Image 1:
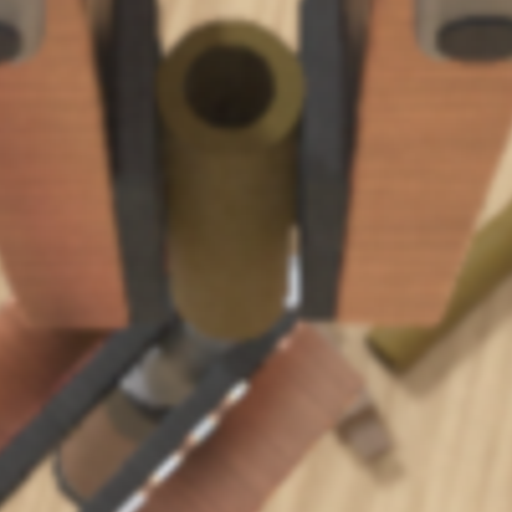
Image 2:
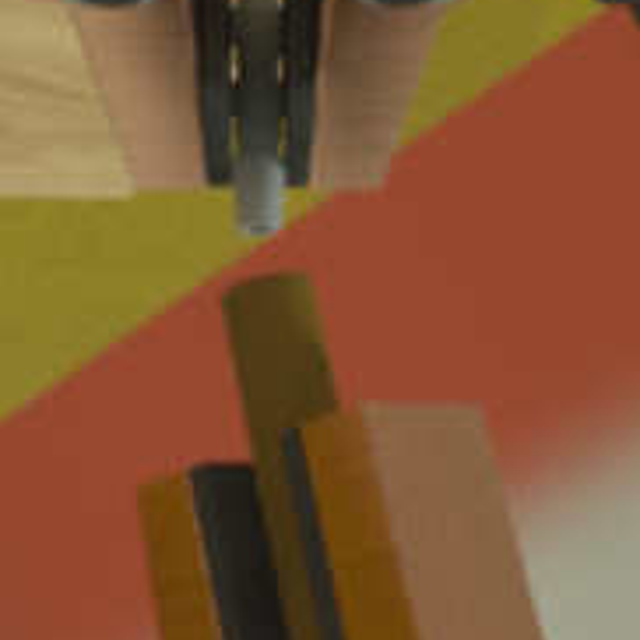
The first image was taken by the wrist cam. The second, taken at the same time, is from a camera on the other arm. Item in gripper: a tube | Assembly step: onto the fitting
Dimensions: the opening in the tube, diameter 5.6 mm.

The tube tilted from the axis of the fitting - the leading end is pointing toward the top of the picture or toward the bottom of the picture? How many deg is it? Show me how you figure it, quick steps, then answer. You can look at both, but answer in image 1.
Leading end at (231,284)
30 mm back along its center line: (230,129)
If it were straight, that would be at (319,172)
The difference has a component of 40.5 px toward the top of the picture
At about 15.59 px/mm, that's 40.5 / 15.59 = 2.6 mm
Its rear end leans asin(2.6 / 30) = 5° that way, so its leading end points toward the bottom of the picture
Answer: 5 degrees down
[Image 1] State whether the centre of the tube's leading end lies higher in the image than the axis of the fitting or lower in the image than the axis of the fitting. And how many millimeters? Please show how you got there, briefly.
Leading end at (231,284), fitting at (232,298)
Gap along the axis ≈ 5.8 mm
Pushed straight on, it lands at (217,302)
Its miss has a component of 4.5 px toward the bottom of the picture
Scale that way ≈ 12.93 px/mm
Offset = 4.5 / 12.93 = 0.3 mm
Answer: 0.3 mm lower
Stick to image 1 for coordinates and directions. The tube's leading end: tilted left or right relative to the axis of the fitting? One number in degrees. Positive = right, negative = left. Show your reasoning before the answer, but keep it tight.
Leading end at (231,284)
30 mm back along its center line: (230,129)
If it were straight, that would be at (319,172)
The difference has a component of 87.1 px left
At about 15.77 px/mm, that's 87.1 / 15.77 = 5.5 mm
Its rear end leans asin(5.5 / 30) = 11° that way, so its leading end points right
Answer: 11
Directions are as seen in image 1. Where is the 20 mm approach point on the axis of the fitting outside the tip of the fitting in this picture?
(286,231)
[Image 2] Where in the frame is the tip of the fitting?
(258,229)
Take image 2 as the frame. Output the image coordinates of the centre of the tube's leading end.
(265,287)
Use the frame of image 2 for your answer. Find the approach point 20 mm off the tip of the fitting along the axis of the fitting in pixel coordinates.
(259,440)
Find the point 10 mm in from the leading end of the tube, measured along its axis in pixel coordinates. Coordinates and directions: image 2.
(287,390)
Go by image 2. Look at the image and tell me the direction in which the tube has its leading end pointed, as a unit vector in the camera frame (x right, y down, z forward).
[-0.20, -0.96, 0.21]
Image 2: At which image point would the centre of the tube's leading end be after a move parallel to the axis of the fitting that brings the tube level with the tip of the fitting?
(264,226)
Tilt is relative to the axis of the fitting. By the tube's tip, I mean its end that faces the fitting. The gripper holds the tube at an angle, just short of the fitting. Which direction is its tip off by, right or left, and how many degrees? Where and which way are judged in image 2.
Left, 11 degrees
